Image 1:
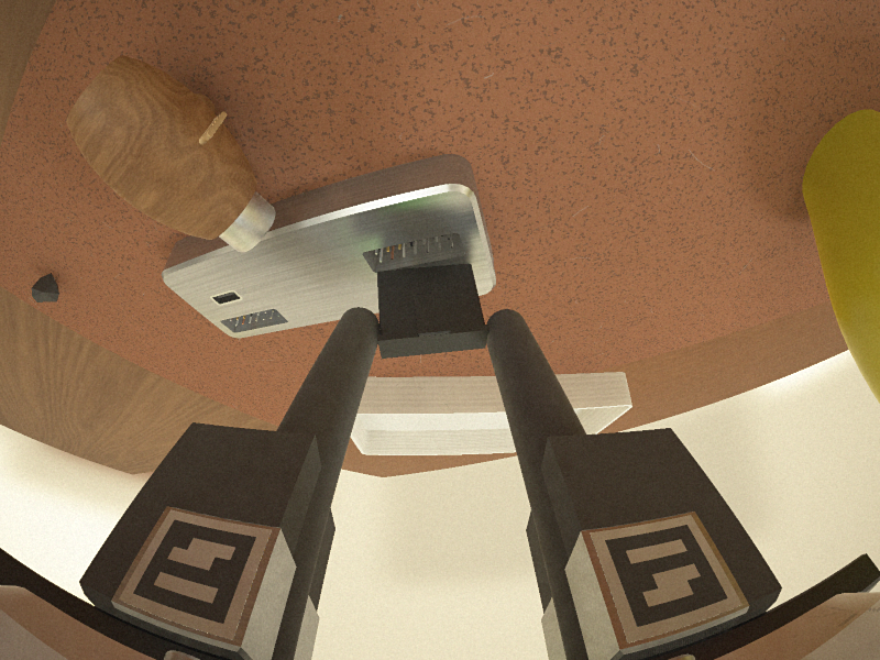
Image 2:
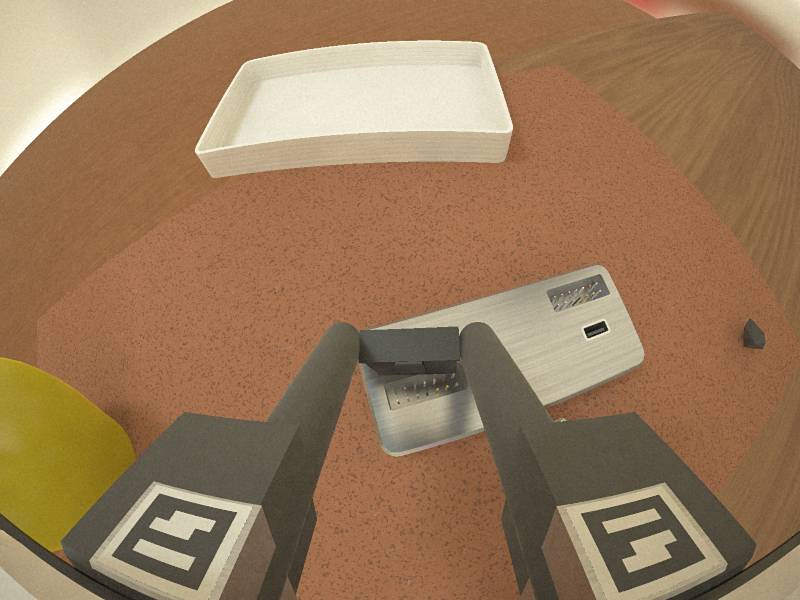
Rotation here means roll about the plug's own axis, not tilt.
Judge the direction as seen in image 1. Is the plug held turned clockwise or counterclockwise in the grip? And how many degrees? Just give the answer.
0.0°
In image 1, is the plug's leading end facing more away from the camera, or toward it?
Away
